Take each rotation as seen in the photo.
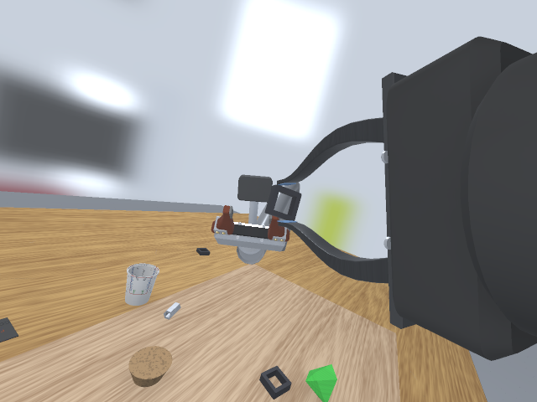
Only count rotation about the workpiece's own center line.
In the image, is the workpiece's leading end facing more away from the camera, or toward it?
away
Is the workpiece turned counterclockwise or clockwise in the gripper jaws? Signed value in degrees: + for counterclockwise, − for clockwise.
-19
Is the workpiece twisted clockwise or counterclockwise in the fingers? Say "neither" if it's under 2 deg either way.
clockwise
